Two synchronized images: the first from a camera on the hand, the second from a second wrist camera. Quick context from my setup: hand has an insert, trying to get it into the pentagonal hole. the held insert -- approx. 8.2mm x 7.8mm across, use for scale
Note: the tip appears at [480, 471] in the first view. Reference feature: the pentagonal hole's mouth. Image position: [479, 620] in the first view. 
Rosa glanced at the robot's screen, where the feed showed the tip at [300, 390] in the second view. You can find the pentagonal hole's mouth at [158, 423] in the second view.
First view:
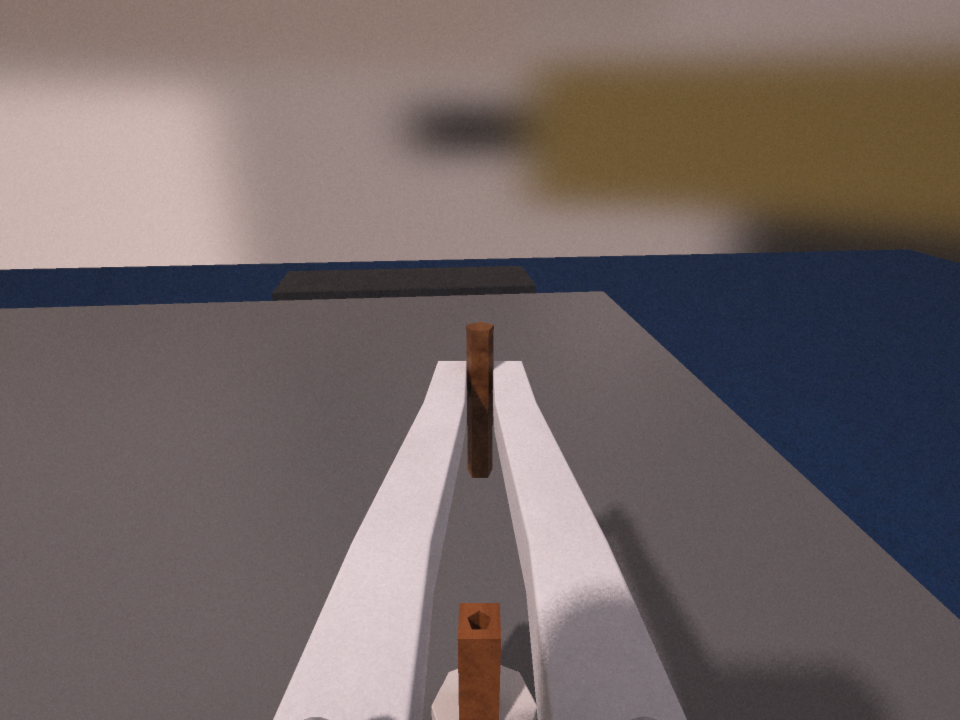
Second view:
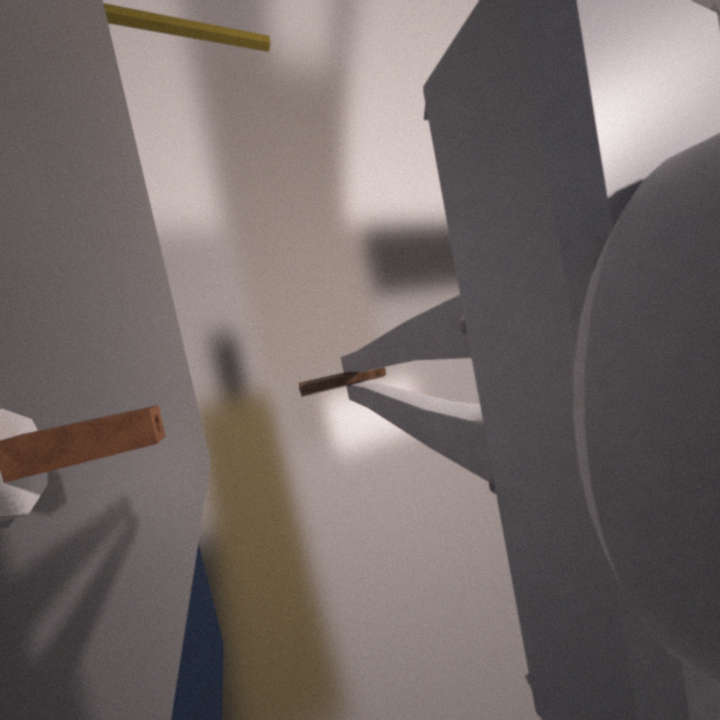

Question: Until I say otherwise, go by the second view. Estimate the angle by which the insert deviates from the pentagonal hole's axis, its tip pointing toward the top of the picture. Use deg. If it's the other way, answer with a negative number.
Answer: 0

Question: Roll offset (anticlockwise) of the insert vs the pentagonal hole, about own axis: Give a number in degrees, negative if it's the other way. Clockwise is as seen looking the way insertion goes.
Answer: 0
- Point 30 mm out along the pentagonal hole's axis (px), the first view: [479, 559]
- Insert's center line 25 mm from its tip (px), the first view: [480, 405]
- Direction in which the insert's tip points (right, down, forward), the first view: [0.00, 0.92, 0.40]
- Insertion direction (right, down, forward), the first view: [-0.01, 0.92, 0.40]
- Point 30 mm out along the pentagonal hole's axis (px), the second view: [226, 407]
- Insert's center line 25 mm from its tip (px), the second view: [342, 379]
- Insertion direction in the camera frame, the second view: [-0.91, 0.19, -0.37]
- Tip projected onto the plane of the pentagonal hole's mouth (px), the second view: [157, 423]
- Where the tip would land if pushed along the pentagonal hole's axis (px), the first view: [479, 620]

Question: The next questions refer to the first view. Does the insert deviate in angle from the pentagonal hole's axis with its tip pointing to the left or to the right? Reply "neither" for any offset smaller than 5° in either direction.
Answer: neither
